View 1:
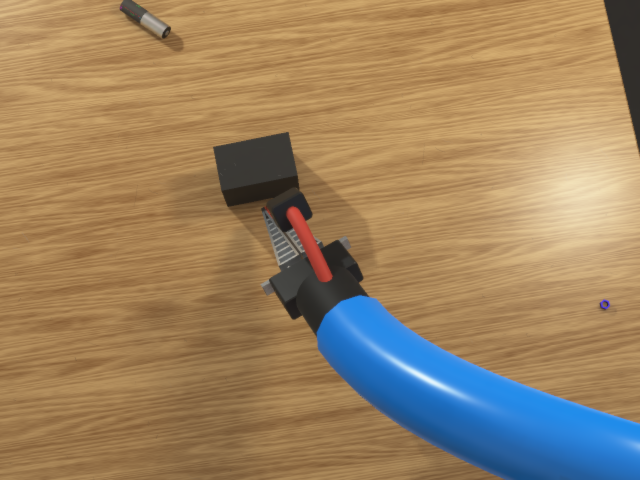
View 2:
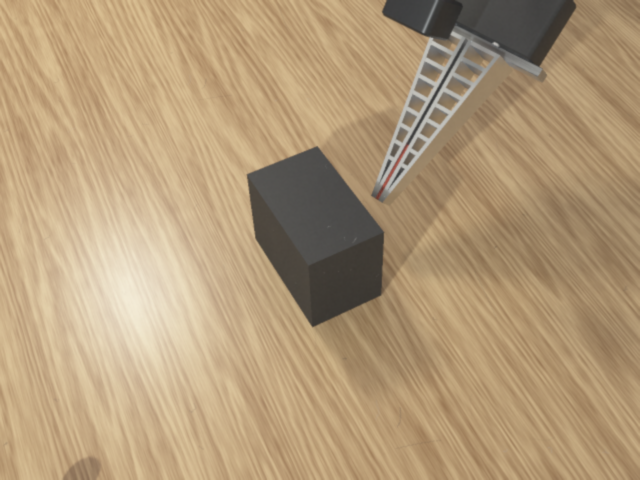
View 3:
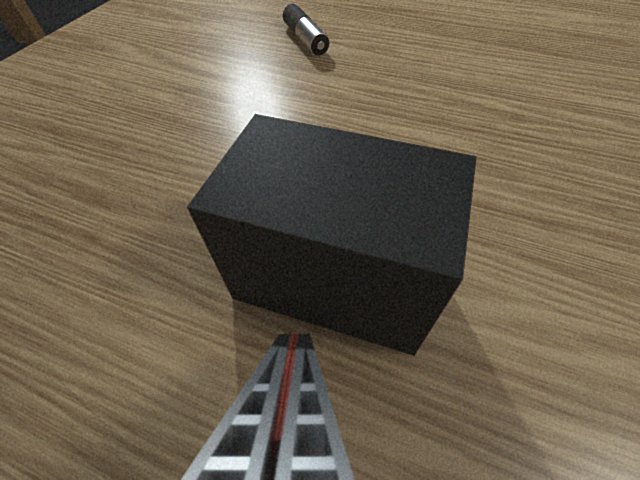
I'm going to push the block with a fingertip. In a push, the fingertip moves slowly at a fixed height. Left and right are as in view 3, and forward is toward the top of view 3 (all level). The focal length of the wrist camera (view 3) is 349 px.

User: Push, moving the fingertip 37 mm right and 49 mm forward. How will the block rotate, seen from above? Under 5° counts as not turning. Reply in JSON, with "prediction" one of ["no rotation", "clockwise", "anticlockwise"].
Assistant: {"prediction": "anticlockwise"}
